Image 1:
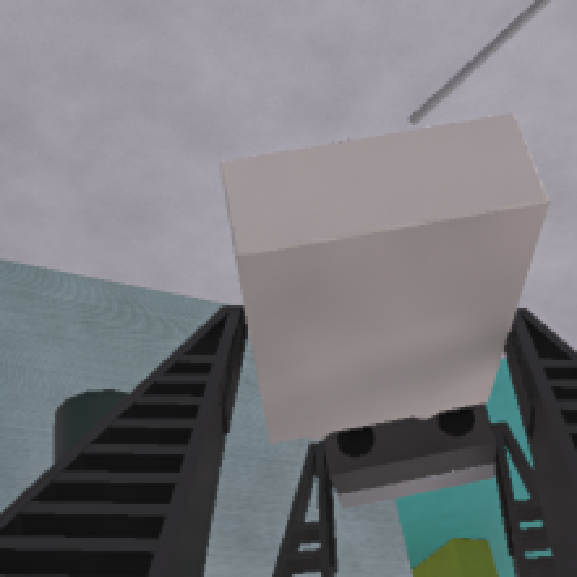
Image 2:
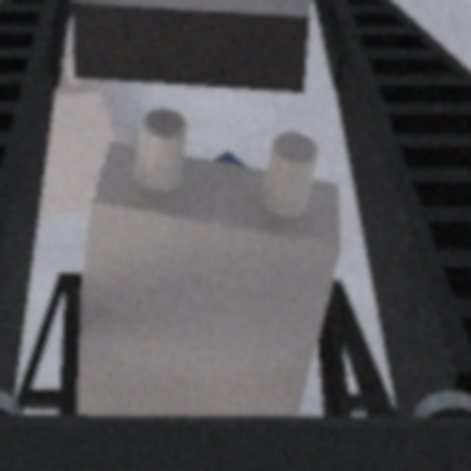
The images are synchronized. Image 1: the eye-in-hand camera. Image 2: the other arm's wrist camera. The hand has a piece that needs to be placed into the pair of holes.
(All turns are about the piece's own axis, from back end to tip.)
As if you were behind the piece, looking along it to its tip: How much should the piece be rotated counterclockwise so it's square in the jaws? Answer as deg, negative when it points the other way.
-12
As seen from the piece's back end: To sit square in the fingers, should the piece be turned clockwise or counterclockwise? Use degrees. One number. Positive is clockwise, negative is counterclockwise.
12
